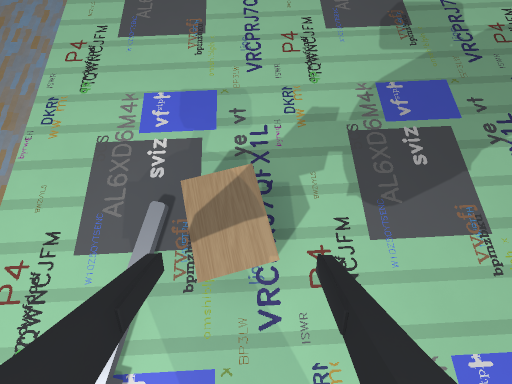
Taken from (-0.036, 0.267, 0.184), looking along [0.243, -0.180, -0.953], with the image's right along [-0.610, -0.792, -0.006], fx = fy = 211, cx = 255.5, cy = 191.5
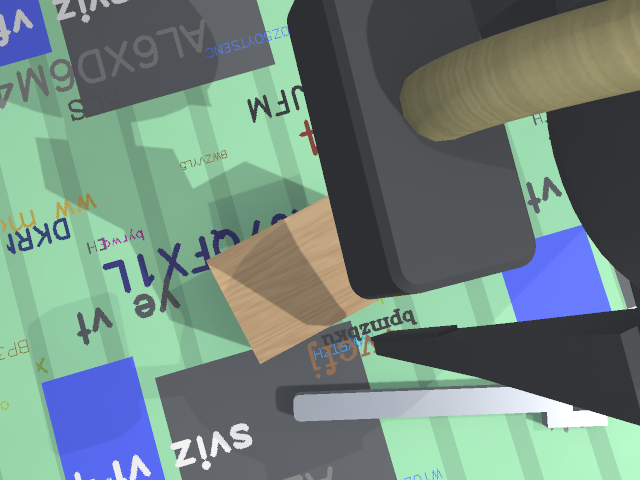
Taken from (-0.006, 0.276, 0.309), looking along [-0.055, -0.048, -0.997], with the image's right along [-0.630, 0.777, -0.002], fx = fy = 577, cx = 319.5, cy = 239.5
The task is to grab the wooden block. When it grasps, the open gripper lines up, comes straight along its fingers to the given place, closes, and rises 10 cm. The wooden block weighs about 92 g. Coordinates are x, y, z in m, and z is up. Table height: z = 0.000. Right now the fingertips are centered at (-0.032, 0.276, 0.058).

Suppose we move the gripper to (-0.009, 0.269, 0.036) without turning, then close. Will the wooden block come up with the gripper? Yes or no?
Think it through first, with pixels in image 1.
Open fingertips: (168, 227) and (293, 228)
Their height above the table: 0.036 m
Way in: clear.
The fingers overlap it by 0.008 m from their tips.
Width at the pads: 0.059 m
Once gripped, the pads press on it about 20° from head-on.
Weight: about 92 g
Center of mass: (230, 222)
The pads can hold that.
Answer: Yes
